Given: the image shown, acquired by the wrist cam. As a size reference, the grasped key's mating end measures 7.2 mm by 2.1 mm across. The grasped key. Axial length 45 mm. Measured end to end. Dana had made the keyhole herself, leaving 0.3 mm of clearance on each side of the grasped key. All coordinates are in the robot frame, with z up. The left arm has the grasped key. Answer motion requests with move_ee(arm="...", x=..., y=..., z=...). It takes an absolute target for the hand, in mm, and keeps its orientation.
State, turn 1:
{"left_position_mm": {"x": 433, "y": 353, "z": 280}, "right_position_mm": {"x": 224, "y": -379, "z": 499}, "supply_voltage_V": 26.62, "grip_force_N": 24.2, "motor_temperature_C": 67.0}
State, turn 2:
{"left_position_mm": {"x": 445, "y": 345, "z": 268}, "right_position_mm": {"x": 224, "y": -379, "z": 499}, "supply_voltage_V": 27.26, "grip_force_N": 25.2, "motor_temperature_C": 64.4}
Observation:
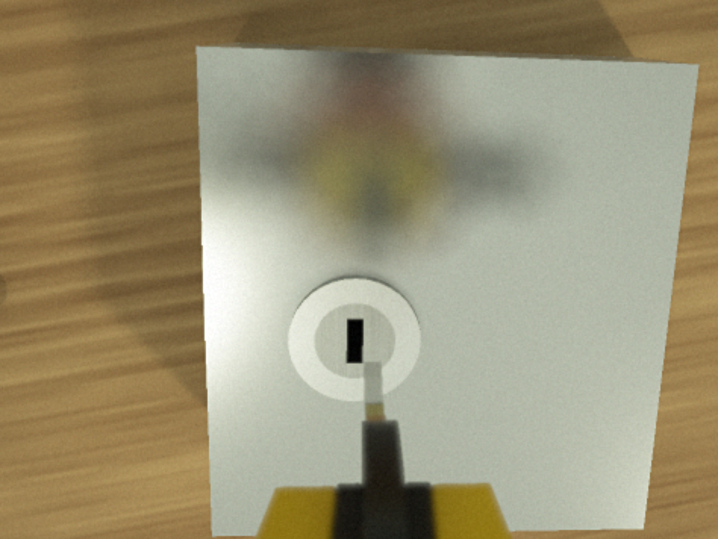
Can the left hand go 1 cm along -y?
move_ee(arm="left", x=445, y=335, z=268)

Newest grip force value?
25.2 N
